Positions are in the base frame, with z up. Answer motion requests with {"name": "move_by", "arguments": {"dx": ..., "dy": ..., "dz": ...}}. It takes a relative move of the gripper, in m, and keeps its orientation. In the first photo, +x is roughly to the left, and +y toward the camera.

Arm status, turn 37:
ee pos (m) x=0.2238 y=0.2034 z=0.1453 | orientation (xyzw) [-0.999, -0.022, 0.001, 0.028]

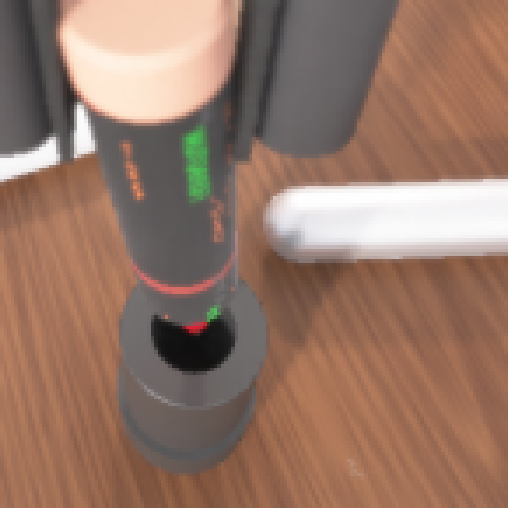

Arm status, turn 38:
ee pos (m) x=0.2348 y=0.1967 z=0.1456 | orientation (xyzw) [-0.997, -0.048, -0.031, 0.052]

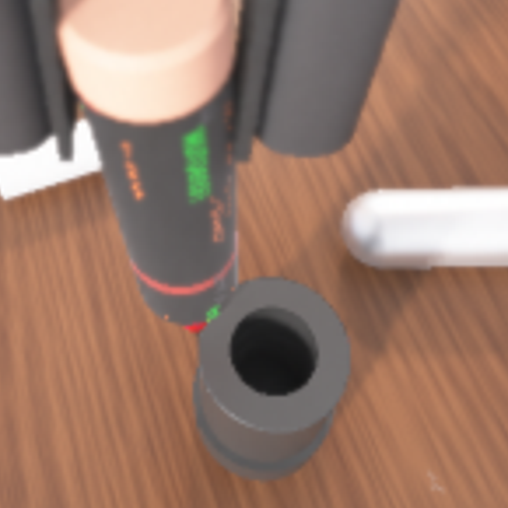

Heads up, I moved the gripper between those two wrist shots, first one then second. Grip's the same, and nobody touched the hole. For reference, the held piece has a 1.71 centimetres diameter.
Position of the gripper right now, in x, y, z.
x=0.2348 y=0.1967 z=0.1456
